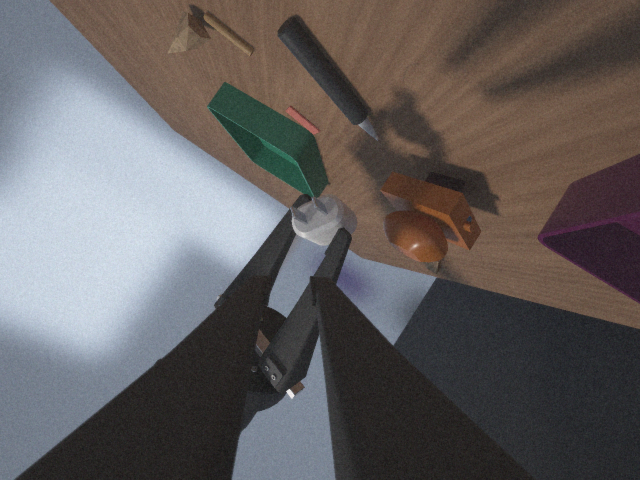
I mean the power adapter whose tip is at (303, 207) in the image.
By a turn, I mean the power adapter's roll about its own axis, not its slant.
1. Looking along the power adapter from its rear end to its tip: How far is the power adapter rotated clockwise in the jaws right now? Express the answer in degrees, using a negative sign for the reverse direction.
-26.1
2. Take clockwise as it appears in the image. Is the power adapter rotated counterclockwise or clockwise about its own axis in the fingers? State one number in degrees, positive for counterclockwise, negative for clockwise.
-26.1
